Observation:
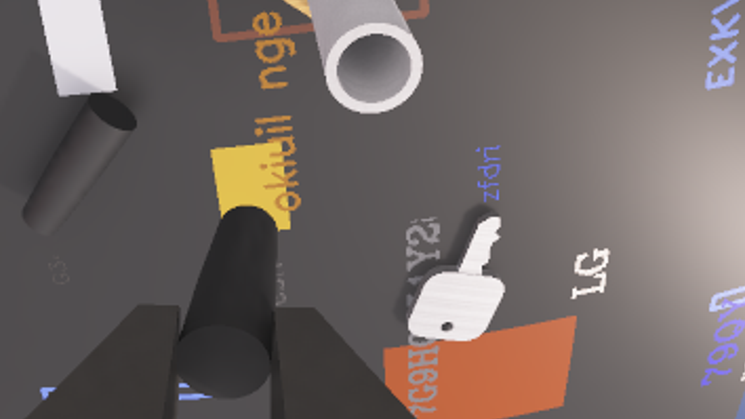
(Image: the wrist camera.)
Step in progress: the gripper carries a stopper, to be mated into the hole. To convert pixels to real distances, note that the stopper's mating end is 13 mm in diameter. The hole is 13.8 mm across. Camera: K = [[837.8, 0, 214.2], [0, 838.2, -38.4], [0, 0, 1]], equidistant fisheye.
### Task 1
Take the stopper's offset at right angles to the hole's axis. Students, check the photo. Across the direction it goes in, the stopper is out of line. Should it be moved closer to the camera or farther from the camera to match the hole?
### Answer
Closer

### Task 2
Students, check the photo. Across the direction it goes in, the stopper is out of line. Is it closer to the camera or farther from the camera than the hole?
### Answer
Farther

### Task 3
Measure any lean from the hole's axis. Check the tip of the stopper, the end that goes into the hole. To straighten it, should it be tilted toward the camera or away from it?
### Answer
Toward the camera

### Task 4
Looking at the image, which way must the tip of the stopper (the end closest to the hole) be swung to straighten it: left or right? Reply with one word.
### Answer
left

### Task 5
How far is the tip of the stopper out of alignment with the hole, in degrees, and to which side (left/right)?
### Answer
4.7 degrees, right

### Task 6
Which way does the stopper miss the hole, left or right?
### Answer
left

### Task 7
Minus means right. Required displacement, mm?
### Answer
-27 mm

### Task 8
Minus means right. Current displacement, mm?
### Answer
27 mm
